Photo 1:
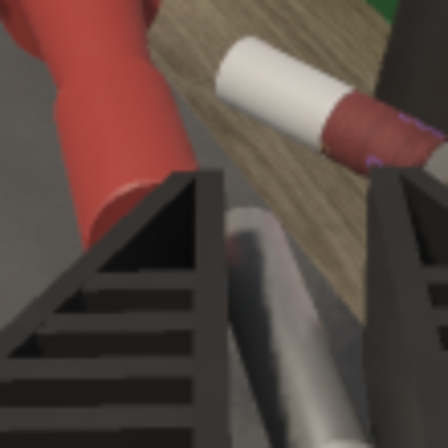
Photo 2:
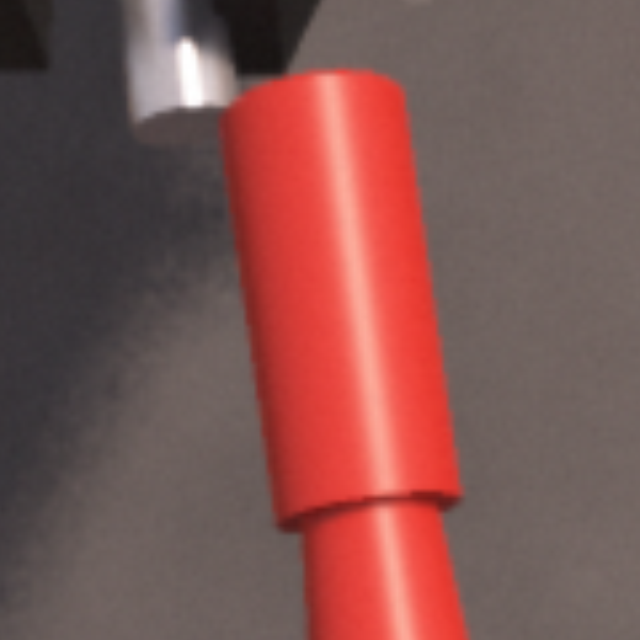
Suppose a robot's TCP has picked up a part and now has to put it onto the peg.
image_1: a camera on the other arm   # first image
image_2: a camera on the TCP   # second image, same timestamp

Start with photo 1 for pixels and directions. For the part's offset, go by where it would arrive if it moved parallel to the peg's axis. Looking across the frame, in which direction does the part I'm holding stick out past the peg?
To the left.
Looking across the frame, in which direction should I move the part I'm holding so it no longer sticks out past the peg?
To the right.
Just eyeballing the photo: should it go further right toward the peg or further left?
It should go further right.
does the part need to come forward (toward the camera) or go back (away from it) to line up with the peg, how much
back, 2.6 mm
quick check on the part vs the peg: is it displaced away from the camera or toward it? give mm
toward the camera, 2.6 mm
